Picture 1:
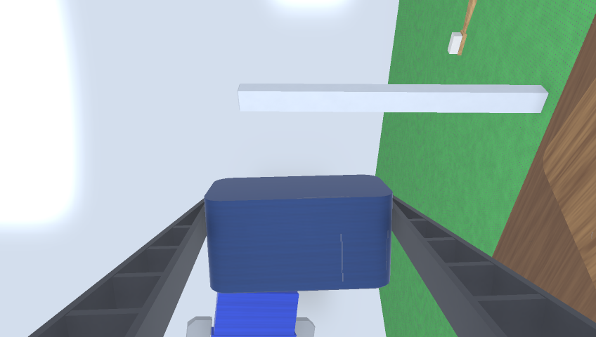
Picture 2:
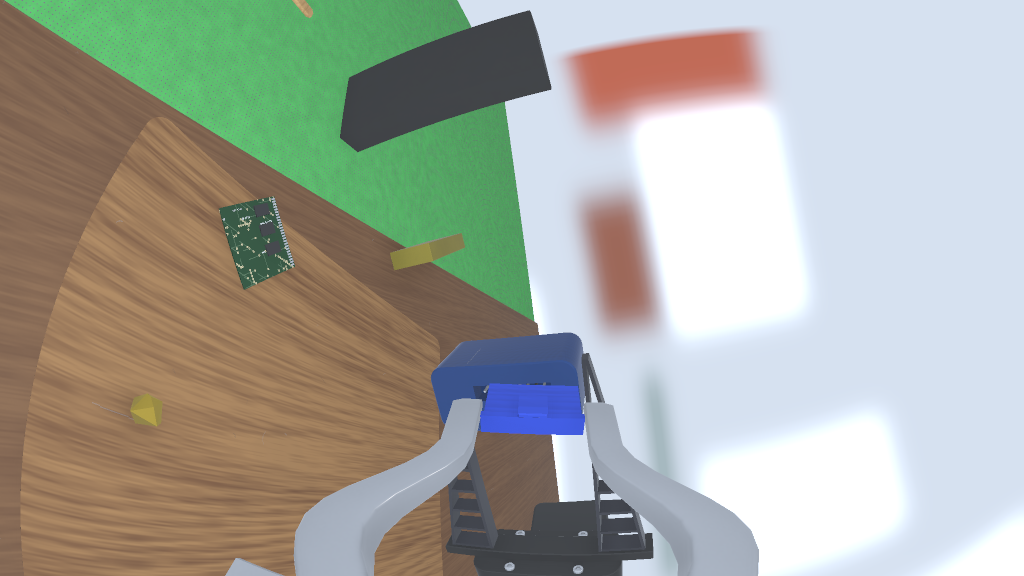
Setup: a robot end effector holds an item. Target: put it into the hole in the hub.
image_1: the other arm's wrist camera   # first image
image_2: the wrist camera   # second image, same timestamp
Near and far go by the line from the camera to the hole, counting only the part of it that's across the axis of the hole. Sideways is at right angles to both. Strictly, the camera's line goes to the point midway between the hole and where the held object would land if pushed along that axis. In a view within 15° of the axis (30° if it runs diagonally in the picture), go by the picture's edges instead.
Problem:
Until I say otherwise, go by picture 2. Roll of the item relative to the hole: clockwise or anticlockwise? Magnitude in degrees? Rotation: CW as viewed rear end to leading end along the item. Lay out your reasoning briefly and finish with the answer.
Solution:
Across its leading end, its midline runs from (490, 390) to (577, 392)
Matched to the hole, that would run from (491, 396) to (577, 385)
So it's rolled about 11° clockwise
So: Clockwise, 11 degrees

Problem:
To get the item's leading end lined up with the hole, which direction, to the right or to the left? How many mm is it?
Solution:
Left, 6.3 mm

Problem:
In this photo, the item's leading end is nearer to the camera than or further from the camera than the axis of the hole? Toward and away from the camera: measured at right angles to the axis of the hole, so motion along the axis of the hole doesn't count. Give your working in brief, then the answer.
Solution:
Picture 2: leading end at (533, 391), hole at (512, 392)
Picture 1: leading end at (258, 289), hole at (288, 267)
Let g be the gap along the axis, d the offset away from picture 2's camera, and s the offset to the right in picture 2
s ≈ 6.3 mm
In picture 2 it looks -3.1 mm out along the axis: 0.52 g + 0.85 d - 0.04 s = -3.1
In picture 1 it looks 7.0 mm out along the axis: 0.9 g + 0.38 d + 0.21 s = 7.0
Solving: g = 10.4 mm, d = -9.7 mm
So: Nearer

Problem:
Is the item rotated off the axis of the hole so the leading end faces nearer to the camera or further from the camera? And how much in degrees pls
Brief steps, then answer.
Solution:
Leading end at (533, 391)
10 mm back along its center line: (532, 411)
If it were straight, that would be at (527, 407)
The difference has a component of 1.6 px further from the camera
At about 2.91 px/mm, that's 1.6 / 2.91 = 0.5 mm
Its rear end leans asin(0.5 / 10) = 3° that way, so its leading end points nearer to the camera
So: Nearer, 3 degrees

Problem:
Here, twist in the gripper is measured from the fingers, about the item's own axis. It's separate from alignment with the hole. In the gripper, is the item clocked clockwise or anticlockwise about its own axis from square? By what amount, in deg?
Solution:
0 degrees

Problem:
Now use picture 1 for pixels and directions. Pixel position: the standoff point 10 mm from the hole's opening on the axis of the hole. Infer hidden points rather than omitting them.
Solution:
(288, 295)

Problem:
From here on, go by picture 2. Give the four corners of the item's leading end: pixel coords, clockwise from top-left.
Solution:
(489, 382), (577, 385), (576, 399), (490, 397)

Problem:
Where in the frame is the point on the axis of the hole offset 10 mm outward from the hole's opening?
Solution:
(505, 406)

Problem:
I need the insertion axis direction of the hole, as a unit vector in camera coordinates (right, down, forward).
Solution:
[0.22, -0.24, 0.95]

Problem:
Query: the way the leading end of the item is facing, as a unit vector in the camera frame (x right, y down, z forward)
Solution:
[0.06, -0.35, 0.93]

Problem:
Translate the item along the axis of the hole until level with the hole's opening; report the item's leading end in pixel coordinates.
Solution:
(539, 377)

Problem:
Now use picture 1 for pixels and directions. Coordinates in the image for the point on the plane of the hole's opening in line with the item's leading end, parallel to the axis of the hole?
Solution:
(257, 261)
